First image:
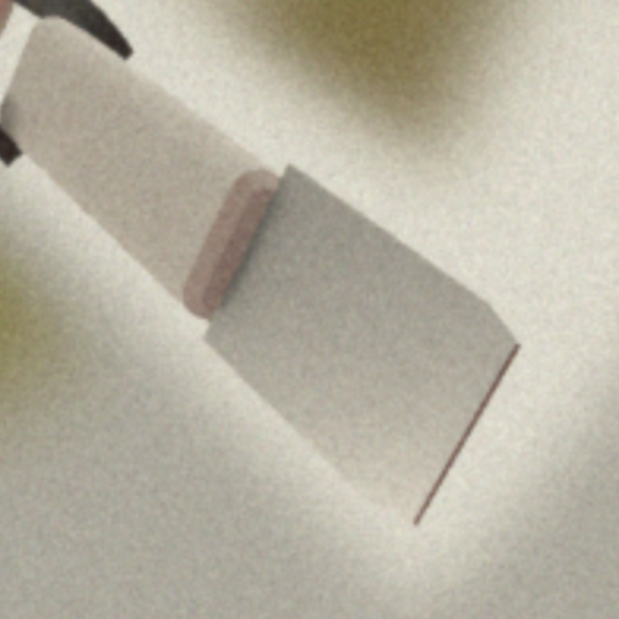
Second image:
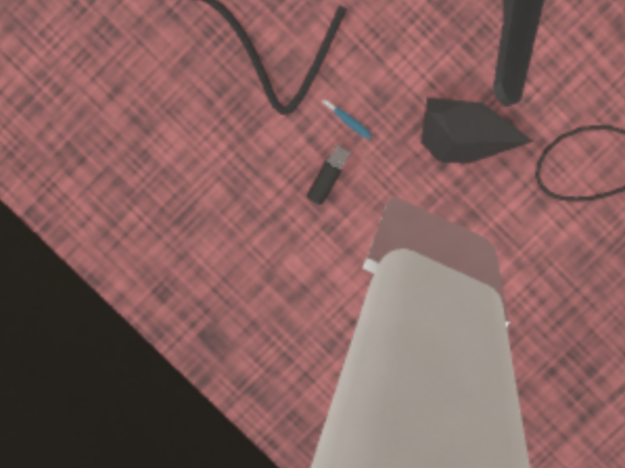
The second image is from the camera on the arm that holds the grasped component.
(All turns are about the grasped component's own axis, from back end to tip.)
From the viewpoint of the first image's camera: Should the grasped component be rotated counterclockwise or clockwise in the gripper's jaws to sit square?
Clockwise
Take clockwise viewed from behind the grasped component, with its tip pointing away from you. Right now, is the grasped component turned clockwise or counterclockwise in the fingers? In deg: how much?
25° clockwise
